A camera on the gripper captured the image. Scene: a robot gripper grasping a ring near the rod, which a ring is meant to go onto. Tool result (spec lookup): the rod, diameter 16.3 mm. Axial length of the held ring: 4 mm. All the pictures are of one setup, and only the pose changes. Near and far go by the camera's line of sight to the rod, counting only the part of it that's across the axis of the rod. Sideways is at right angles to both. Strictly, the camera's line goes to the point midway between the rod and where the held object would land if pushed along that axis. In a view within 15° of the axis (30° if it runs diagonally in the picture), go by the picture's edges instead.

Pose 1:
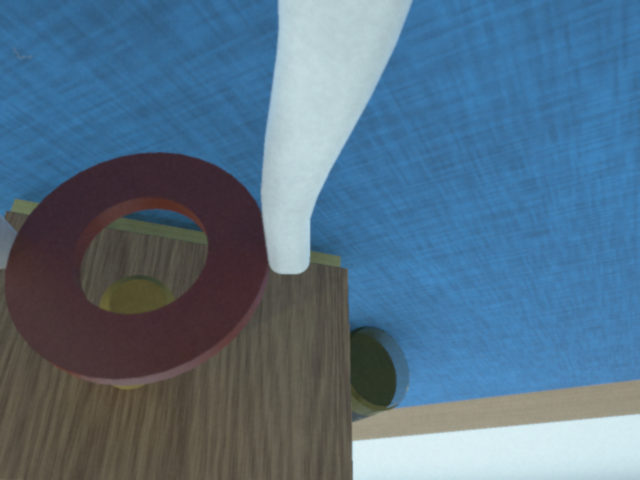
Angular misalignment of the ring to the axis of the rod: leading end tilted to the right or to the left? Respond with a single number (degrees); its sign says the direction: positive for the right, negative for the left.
19
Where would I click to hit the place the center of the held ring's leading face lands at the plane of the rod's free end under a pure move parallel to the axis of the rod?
[141, 294]
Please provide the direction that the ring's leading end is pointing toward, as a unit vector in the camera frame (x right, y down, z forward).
[-0.04, 0.50, 0.87]

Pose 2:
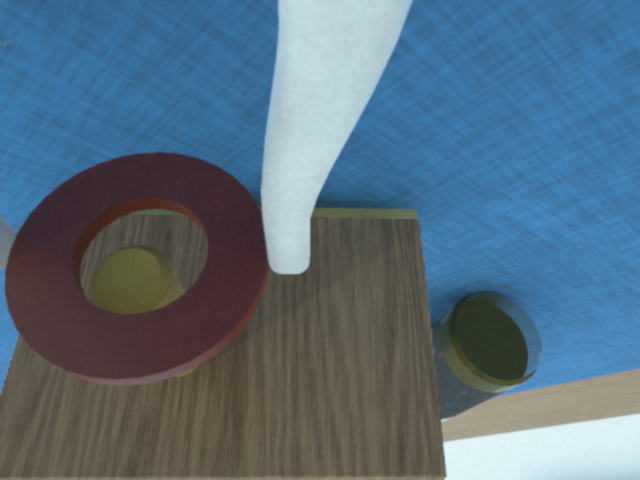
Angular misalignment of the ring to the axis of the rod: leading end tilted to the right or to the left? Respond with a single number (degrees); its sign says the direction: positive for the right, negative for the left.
0
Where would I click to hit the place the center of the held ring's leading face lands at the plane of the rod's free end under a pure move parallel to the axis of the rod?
[147, 262]
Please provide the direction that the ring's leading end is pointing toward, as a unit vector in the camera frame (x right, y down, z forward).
[-0.04, 0.50, 0.87]

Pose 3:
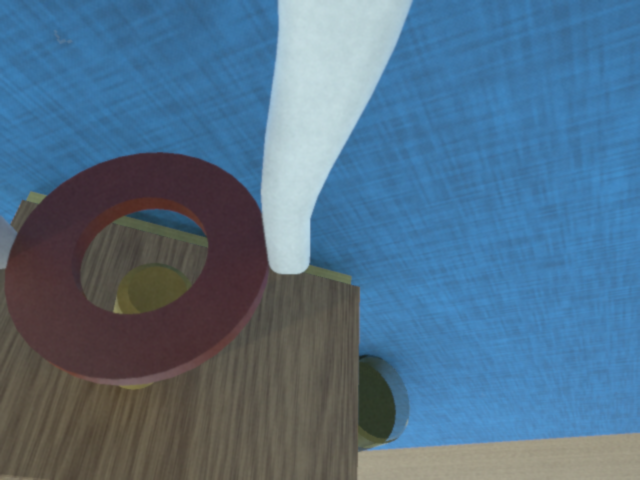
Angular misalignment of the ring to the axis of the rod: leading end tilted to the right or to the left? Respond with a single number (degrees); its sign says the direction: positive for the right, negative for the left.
21
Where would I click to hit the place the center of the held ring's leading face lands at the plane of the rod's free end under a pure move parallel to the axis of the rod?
[141, 284]
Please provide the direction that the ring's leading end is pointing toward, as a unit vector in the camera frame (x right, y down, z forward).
[-0.04, 0.50, 0.87]

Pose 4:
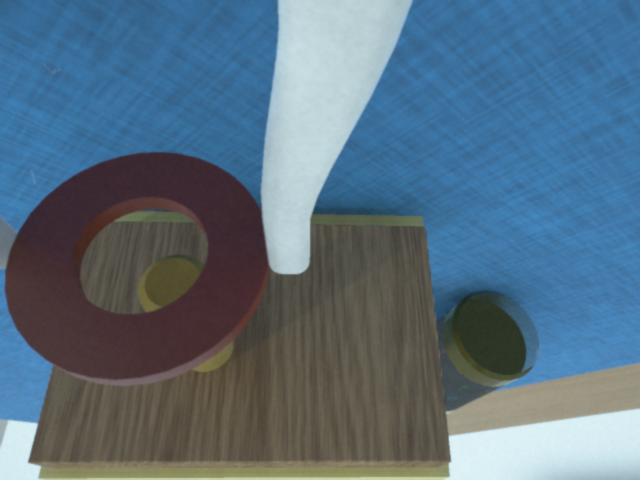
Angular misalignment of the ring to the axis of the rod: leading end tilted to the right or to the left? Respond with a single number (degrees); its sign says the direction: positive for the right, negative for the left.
0
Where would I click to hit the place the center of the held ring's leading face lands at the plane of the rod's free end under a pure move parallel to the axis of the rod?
[162, 289]
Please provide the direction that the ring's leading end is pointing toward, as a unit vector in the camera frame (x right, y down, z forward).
[-0.04, 0.49, 0.87]

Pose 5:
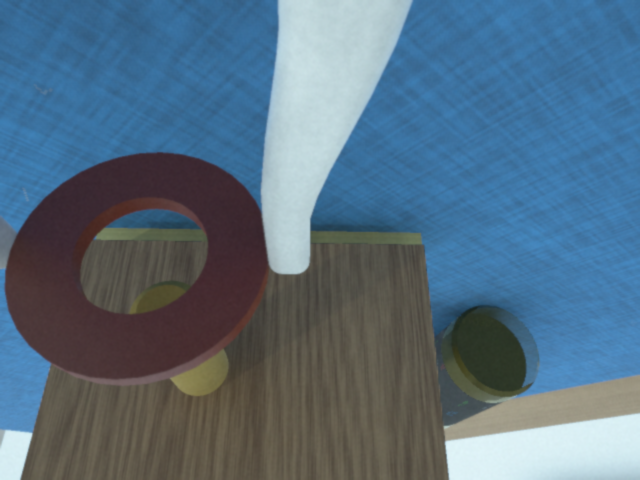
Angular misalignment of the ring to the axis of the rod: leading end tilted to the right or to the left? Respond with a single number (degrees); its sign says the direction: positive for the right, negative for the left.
0
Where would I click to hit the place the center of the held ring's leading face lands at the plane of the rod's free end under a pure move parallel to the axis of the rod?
[163, 291]
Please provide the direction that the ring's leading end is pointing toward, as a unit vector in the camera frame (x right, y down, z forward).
[-0.04, 0.50, 0.87]

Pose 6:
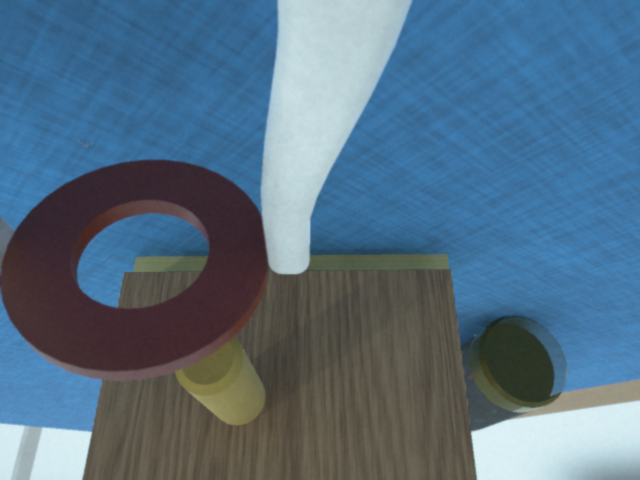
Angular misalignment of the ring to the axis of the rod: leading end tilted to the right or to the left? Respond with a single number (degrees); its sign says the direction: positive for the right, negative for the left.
-6
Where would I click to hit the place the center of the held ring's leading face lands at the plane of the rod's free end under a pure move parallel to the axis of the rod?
[180, 309]
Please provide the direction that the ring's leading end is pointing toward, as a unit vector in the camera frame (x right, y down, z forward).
[-0.10, 0.59, 0.80]

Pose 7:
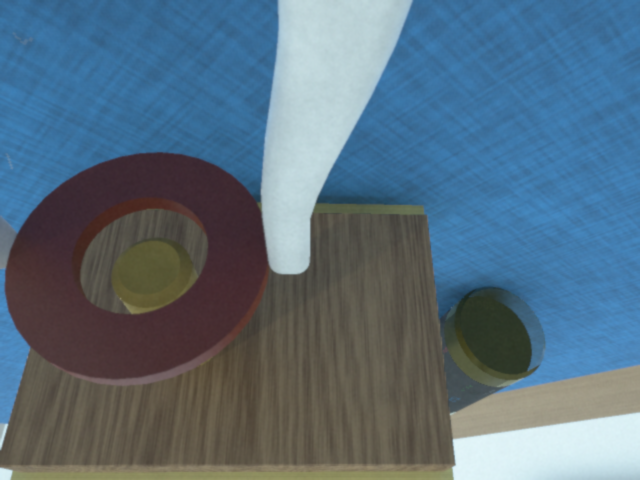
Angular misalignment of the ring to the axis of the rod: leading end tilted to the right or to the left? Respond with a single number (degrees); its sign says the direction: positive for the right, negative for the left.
0
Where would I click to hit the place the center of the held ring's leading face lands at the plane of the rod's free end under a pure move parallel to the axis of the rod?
[149, 267]
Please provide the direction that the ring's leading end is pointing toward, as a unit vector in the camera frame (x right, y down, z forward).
[-0.04, 0.50, 0.87]

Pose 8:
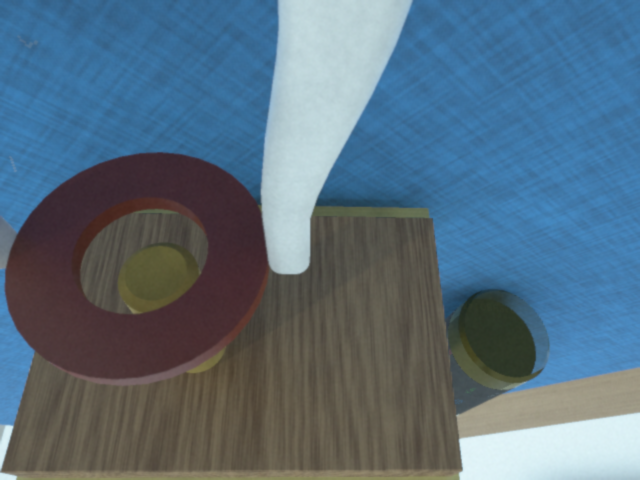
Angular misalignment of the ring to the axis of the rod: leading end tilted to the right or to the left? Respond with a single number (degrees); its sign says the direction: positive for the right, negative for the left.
0
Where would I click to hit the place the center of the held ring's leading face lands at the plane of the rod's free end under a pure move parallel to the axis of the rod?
[149, 266]
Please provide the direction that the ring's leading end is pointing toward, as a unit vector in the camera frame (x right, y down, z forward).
[-0.04, 0.50, 0.87]
